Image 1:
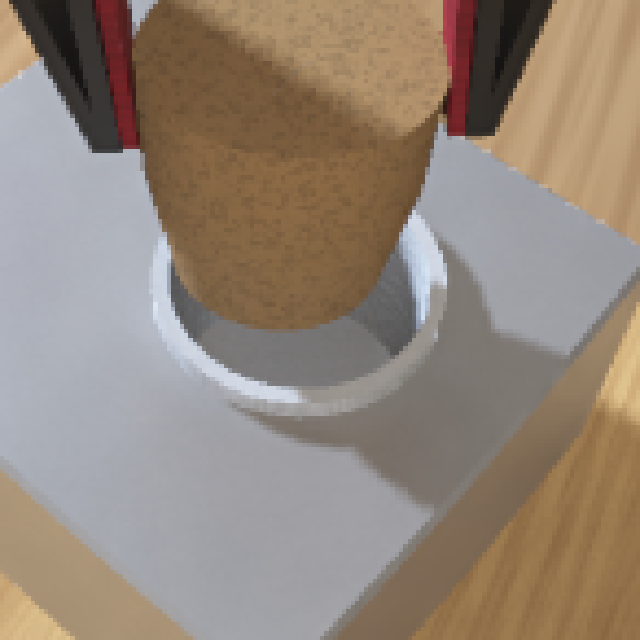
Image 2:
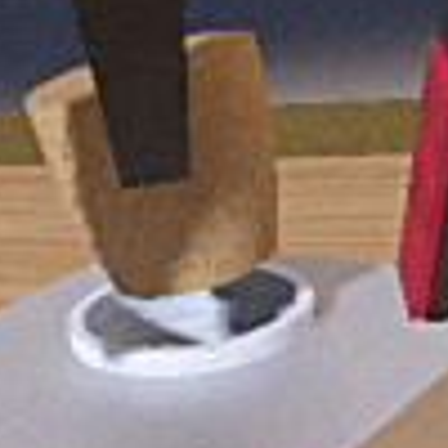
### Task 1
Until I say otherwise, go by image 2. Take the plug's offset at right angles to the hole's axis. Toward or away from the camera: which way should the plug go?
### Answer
Away from the camera

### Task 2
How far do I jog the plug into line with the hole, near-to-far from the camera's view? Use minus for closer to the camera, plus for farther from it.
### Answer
+2.6 mm

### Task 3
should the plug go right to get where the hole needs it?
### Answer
no

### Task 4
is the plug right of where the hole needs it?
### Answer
yes

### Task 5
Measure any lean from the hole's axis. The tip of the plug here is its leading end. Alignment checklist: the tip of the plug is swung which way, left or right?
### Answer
right

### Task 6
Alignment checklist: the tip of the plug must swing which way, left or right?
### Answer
left

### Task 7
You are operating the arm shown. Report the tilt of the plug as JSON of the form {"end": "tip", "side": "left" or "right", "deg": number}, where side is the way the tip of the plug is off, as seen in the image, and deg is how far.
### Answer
{"end": "tip", "side": "right", "deg": 8}
